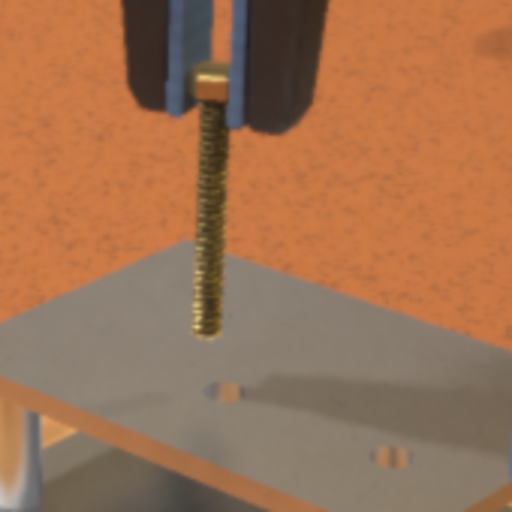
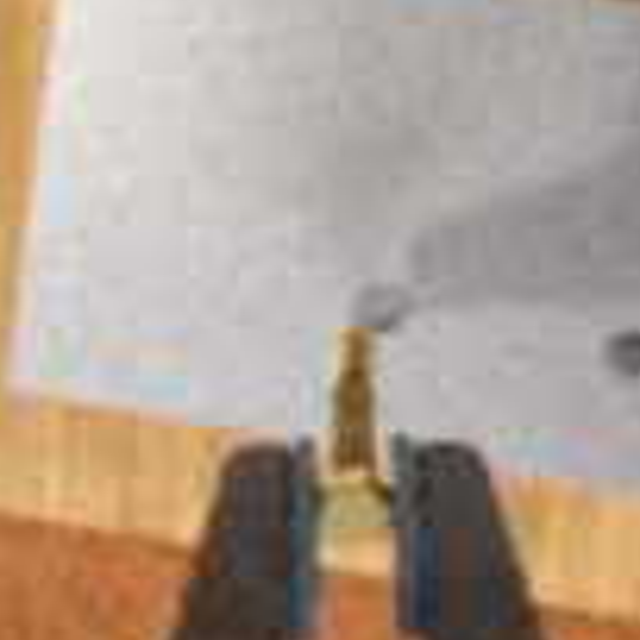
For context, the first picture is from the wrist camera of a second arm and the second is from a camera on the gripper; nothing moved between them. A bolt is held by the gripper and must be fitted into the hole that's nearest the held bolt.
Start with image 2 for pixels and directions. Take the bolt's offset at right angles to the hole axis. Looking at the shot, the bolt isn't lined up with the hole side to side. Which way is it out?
Left

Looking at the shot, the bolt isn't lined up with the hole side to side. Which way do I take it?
Right

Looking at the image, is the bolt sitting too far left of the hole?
Yes
